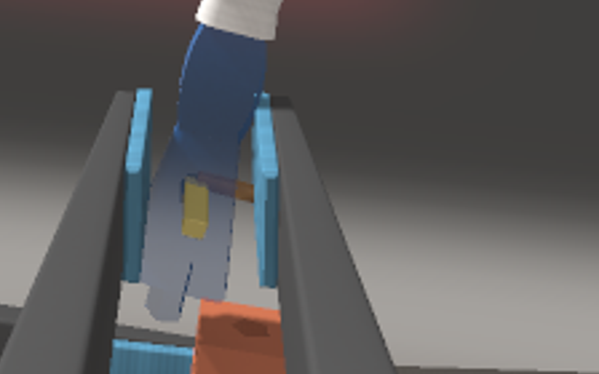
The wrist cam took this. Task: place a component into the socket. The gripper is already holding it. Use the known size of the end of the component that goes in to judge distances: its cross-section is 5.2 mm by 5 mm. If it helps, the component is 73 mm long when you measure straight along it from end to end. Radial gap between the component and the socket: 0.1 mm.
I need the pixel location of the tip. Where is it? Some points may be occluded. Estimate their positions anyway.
x=163, y=312
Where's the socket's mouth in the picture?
x=251, y=328
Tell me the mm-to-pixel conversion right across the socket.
7.2
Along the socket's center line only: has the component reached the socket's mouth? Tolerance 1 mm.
Yes
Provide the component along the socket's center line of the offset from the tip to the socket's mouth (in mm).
0.9
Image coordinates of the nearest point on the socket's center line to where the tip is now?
x=252, y=321
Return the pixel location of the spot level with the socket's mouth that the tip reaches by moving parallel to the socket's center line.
x=162, y=319
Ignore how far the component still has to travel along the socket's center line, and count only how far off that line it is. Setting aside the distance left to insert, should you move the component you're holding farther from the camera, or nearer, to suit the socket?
Farther
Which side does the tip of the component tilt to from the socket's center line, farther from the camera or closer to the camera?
Farther
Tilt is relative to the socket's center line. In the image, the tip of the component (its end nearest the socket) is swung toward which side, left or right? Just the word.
left
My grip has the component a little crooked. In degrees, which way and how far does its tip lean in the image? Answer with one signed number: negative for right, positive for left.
6.4°
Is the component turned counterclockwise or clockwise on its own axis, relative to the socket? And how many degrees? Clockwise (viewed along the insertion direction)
Can't tell exactly from this view: somewhere between 25.0° clockwise and 9.0° counterclockwise. A closer look or another angle would help.
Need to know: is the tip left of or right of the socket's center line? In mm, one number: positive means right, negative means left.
-12.4
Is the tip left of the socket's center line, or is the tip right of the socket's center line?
Left
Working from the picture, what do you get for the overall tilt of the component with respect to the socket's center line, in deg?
8.2
